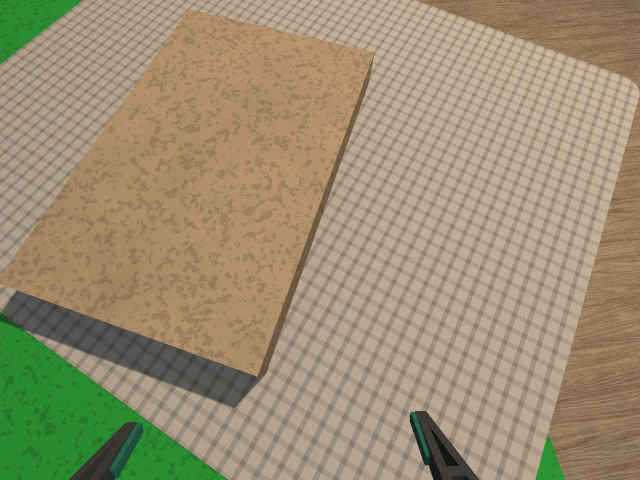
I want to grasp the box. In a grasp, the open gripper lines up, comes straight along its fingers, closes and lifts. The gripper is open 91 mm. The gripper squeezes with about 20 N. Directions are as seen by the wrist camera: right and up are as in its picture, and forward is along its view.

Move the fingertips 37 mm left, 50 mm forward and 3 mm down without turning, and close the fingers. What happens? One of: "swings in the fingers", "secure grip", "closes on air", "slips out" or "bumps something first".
slips out
